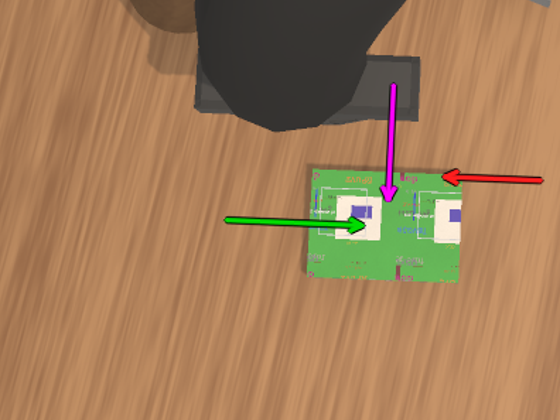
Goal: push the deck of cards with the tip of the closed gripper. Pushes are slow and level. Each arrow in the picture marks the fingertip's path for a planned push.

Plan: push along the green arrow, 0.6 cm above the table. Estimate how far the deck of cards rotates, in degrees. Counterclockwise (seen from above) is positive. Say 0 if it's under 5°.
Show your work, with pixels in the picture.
The push goes from (226, 220) to (362, 225).
In the picture, it goes mostly right.
The center of mass is at (385, 226).
The push's line passes through the center of mass.
Pushing right, through the center of mass, slides it with almost no turn.
Answer: 0
